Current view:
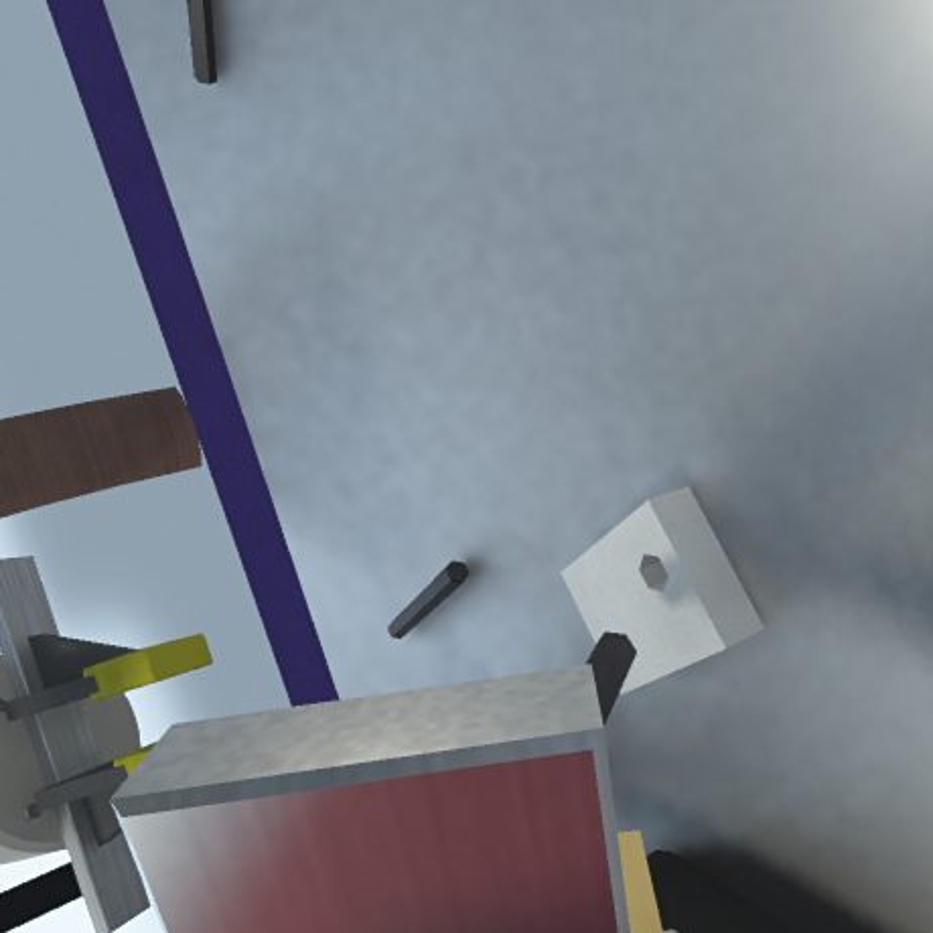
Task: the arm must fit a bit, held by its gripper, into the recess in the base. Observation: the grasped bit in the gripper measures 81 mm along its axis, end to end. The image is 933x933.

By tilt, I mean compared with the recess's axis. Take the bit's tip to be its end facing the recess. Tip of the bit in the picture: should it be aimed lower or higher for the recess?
lower
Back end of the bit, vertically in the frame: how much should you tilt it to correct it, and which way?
21°, up
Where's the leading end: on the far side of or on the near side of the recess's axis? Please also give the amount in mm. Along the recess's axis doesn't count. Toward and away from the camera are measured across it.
Near side, 0.4 mm
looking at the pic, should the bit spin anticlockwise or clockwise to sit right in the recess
anticlockwise
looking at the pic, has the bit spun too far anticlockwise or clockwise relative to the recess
clockwise
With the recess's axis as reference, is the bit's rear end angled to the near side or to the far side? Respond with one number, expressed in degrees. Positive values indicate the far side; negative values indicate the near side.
-27
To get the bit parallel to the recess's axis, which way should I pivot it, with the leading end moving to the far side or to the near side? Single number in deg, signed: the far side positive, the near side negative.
-27
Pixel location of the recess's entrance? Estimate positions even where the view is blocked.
(653, 572)
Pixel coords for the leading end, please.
(616, 647)
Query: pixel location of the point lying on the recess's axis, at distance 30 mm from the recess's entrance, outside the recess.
(537, 621)
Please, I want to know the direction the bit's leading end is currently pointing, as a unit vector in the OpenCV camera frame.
[0.32, -0.45, 0.83]
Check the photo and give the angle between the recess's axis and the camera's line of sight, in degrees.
52°
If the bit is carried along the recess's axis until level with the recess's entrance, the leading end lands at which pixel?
(675, 619)
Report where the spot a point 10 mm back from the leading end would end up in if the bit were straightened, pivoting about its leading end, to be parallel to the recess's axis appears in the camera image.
(576, 666)
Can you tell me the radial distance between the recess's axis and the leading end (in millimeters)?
10.8 mm
